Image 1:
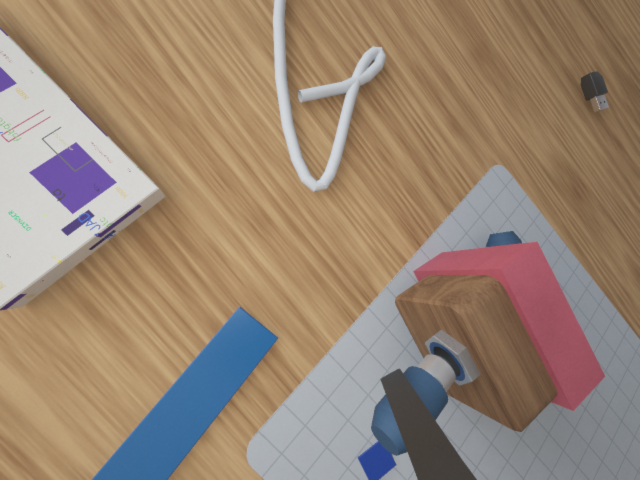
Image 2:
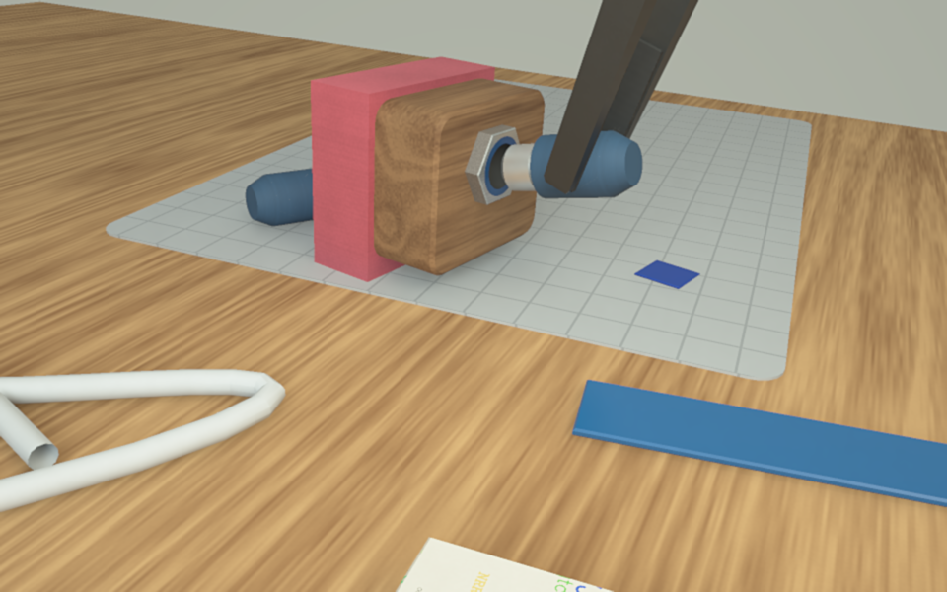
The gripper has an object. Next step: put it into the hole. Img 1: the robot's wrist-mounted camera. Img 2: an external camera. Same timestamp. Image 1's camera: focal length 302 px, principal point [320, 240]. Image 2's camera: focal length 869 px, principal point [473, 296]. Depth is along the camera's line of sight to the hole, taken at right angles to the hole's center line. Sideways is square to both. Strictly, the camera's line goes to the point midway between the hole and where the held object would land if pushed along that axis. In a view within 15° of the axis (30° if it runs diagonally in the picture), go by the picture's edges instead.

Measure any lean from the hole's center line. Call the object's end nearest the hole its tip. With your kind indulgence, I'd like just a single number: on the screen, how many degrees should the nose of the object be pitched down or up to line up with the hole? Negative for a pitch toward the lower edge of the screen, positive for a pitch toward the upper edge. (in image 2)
+14°
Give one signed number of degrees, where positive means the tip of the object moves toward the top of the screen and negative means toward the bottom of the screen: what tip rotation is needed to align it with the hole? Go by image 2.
14
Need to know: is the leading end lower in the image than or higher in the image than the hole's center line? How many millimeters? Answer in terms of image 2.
0.1 mm higher
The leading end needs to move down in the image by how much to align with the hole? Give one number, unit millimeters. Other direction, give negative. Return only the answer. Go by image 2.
+0.1
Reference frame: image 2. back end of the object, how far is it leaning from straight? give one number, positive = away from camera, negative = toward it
-2°
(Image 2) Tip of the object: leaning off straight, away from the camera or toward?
Away
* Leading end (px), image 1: [442, 364]
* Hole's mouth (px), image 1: [446, 361]
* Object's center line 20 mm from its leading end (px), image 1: [418, 395]
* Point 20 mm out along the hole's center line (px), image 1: [415, 386]
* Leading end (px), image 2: [509, 168]
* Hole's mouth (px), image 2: [502, 166]
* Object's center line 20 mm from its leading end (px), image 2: [562, 166]
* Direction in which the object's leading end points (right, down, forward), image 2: [-0.83, -0.05, 0.56]
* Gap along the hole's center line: 3.0 mm
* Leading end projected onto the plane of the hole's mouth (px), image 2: [502, 166]
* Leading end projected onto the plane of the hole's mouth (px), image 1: [446, 361]
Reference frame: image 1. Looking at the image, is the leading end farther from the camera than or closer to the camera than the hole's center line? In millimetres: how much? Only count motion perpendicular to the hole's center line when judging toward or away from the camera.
0.0 mm
